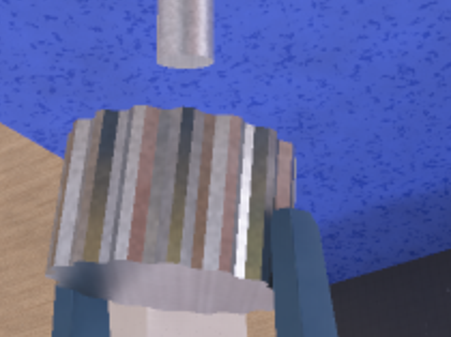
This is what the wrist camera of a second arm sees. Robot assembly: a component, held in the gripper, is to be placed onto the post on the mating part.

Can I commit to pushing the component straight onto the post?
Not yet. Tilt the component's rear end 5.3 degrees right and 9.0 degrees away from the camera, pivoting on its leading end. Shift the component 2 mm away from the camera. Then push it straight on.
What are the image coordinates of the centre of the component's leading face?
(182, 147)
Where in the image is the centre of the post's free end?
(185, 61)
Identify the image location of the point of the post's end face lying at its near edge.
(185, 54)
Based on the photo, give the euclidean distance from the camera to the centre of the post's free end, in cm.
13.8 cm
